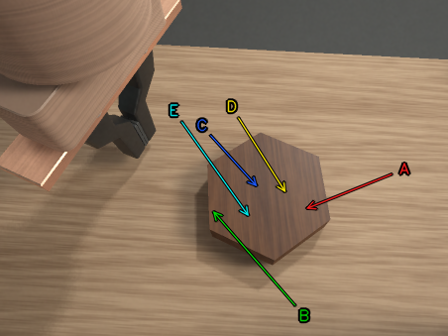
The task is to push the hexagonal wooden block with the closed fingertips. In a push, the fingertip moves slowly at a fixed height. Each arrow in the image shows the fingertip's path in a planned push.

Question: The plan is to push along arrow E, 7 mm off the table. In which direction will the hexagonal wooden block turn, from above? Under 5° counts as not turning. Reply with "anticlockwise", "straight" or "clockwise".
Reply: anticlockwise
